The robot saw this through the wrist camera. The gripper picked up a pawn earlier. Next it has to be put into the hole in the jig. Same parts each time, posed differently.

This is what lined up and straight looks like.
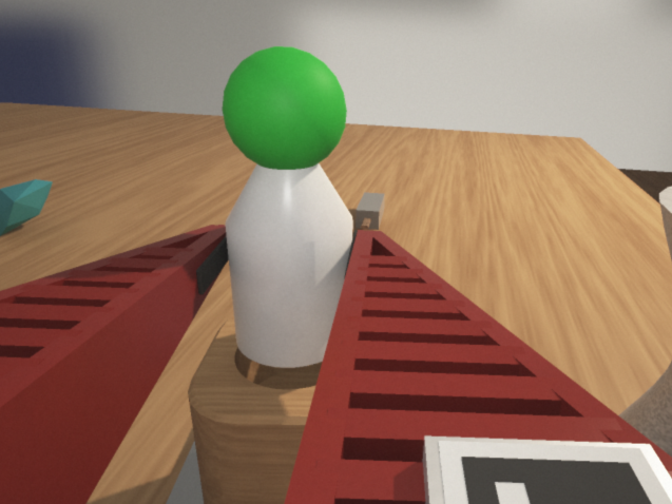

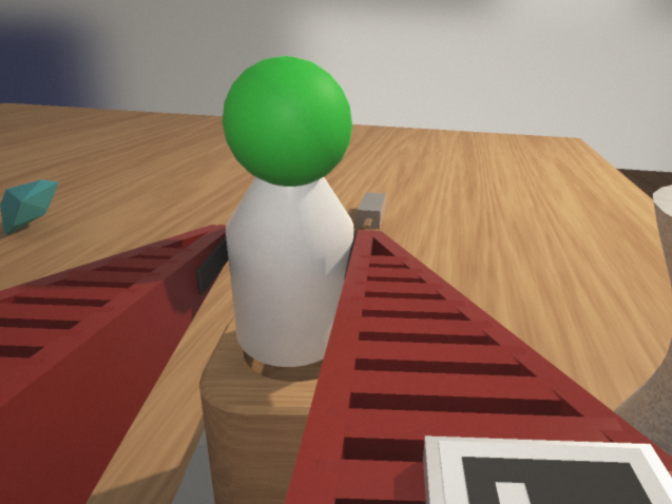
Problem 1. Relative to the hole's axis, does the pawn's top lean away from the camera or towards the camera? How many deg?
Towards, 10.4°
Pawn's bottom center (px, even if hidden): (293, 327)
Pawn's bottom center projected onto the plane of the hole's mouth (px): (293, 344)

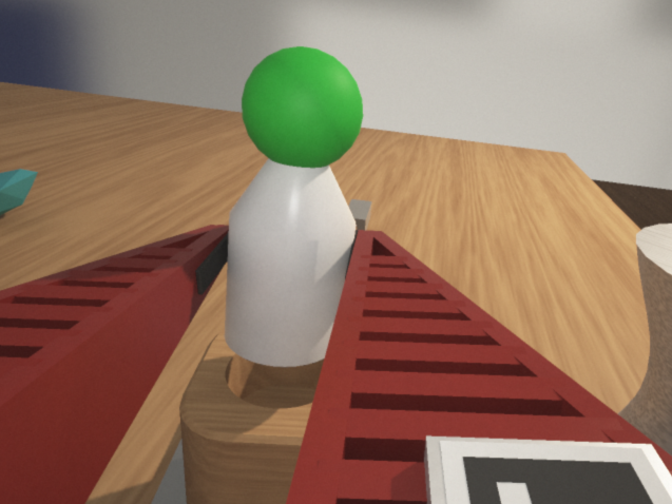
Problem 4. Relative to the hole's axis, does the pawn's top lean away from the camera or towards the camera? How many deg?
Away, 2.6°
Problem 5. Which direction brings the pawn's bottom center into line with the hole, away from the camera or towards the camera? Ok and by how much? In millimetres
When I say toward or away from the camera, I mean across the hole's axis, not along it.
Away, 3 mm
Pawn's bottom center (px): (284, 334)
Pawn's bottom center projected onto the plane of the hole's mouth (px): (283, 376)

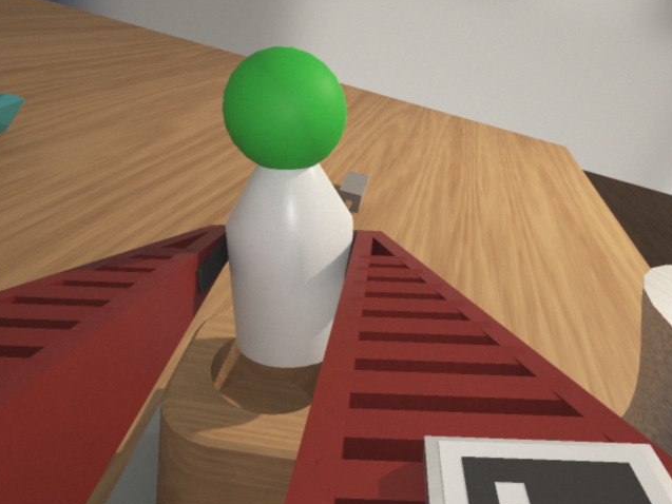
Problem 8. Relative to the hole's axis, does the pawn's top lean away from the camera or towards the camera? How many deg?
Away, 5.8°
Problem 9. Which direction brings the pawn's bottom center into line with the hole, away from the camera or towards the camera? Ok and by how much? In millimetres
Towards, 1 mm
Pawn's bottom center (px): (295, 334)
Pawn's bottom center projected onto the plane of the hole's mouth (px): (288, 366)

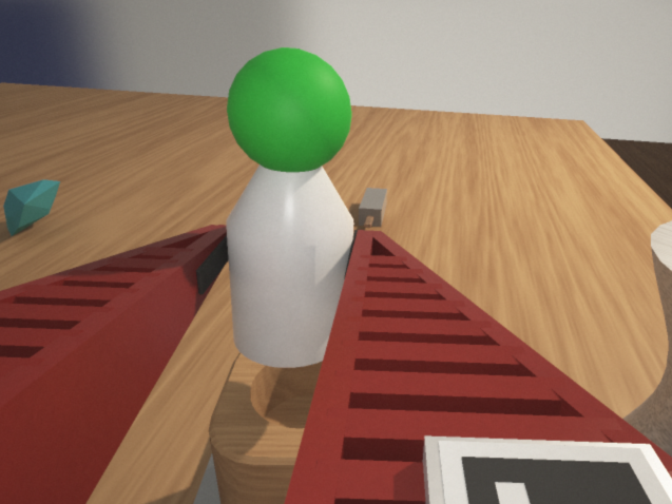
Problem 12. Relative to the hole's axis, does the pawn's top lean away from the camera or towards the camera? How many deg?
Away, 1.7°
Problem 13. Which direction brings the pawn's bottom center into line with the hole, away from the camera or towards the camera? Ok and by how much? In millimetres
Away, 2 mm
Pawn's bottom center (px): (292, 333)
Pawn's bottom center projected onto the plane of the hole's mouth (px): (295, 391)
